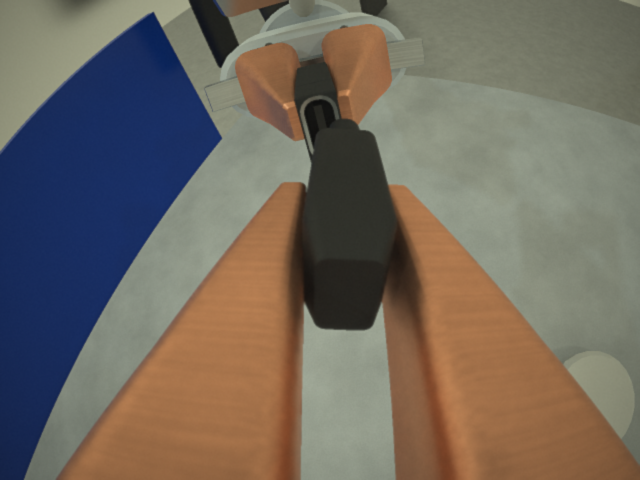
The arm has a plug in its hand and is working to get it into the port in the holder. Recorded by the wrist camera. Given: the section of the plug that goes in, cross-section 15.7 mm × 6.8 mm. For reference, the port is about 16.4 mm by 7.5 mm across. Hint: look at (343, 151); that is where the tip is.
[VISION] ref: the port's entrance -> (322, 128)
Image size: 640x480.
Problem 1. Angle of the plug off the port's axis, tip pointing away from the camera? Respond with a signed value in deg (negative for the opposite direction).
3

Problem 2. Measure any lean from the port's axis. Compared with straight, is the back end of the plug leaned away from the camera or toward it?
Toward the camera

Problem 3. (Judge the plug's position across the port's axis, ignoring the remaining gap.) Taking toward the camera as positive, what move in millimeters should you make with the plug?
0.9 mm

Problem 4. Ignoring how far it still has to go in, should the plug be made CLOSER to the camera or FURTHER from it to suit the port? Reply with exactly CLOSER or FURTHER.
CLOSER

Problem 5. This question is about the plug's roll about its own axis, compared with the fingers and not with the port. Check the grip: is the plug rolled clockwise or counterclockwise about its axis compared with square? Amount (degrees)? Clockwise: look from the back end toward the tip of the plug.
0°

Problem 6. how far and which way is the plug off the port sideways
3.8 mm right

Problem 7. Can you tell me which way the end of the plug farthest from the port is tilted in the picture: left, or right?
Left

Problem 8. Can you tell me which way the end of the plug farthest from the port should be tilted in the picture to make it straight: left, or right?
Right

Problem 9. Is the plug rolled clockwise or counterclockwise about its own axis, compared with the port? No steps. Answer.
clockwise

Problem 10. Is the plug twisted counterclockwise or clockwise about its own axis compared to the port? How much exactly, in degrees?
clockwise, 14°
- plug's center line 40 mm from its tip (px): (346, 273)
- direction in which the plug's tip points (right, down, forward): [0.05, -0.61, 0.79]
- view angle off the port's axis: 22°
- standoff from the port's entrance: 13.4 mm
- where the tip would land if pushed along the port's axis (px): (337, 129)
